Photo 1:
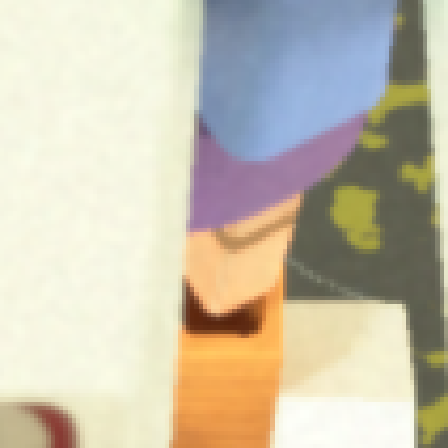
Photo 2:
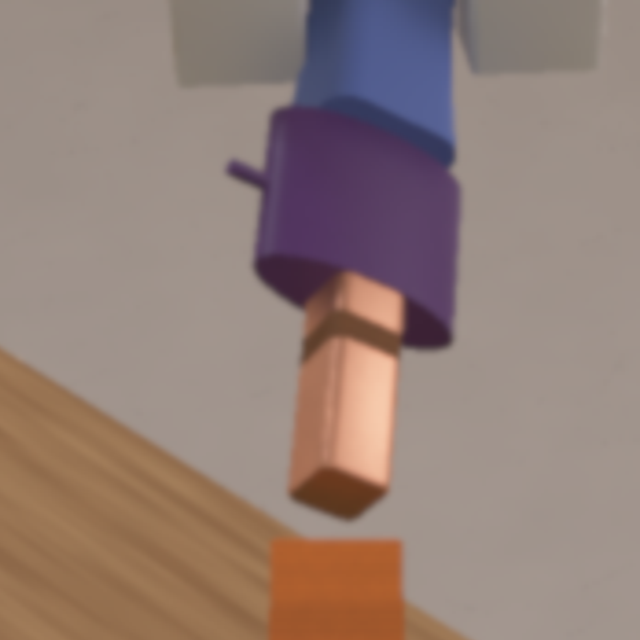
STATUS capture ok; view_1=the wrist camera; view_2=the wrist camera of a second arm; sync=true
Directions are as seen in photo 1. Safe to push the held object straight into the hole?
No. Tilt the held object's back end 4° to the left and 3° toward the viewer, pivoting on its tip. Twist it 31° clockwise, as seen from its back end. Then slide it straight in.

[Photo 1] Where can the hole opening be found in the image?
x=223, y=295

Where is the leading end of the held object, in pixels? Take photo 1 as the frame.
x=226, y=268

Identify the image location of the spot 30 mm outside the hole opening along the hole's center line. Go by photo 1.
x=235, y=122

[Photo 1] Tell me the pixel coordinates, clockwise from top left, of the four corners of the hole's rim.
x=181, y=254, x=265, y=256, x=265, y=337, x=179, y=335

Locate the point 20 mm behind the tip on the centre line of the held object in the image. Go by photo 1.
x=259, y=136

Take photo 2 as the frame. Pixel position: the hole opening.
x=336, y=566

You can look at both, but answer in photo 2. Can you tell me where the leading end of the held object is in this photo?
x=338, y=494

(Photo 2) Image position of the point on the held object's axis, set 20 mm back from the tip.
x=358, y=257

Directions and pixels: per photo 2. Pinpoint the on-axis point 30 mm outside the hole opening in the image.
x=336, y=194

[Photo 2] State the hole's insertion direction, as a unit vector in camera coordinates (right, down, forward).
[0.00, 0.89, -0.45]

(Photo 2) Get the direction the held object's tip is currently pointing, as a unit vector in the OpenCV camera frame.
[-0.07, 0.87, -0.49]

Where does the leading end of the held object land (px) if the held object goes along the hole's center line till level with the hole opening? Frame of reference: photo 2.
x=338, y=566

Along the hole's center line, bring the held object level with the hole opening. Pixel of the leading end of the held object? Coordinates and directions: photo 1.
x=224, y=296
